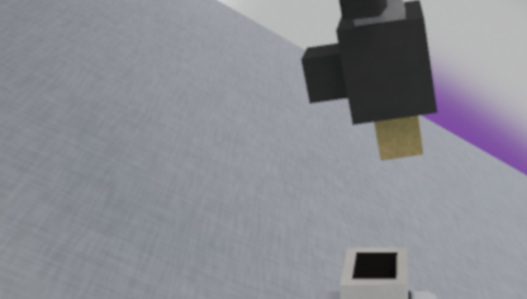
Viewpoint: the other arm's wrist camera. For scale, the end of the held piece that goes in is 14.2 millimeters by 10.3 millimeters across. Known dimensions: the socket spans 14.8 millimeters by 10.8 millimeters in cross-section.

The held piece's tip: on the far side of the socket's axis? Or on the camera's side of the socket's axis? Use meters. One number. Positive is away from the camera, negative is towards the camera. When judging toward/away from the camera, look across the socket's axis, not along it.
0.000
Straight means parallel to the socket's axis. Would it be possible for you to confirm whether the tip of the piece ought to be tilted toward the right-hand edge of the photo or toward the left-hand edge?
It ought to be tilted toward the left-hand edge.
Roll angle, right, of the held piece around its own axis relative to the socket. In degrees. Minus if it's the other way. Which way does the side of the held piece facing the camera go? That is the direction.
1
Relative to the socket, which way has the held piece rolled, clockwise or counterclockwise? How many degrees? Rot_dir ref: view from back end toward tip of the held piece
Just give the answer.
Counterclockwise, 1 deg
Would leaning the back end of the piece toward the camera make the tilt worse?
Yes
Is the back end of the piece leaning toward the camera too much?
Yes
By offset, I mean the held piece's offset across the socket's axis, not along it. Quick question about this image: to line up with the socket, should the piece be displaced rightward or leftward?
It should be displaced leftward.
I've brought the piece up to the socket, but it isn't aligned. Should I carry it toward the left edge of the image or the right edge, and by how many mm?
The left edge, 7 mm
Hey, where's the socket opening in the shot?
(375, 265)
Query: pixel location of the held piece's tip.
(401, 146)
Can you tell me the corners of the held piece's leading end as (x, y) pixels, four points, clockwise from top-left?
(382, 138), (420, 133), (422, 154), (381, 160)
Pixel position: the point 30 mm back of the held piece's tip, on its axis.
(383, 28)
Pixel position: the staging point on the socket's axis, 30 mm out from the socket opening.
(374, 149)
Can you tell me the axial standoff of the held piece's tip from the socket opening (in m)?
0.031 m
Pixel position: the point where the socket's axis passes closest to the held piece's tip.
(374, 146)
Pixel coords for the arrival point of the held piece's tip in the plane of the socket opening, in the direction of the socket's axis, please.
(402, 264)
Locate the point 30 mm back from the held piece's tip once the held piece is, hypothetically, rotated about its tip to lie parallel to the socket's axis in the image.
(401, 24)
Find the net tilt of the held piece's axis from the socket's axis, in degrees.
11 deg
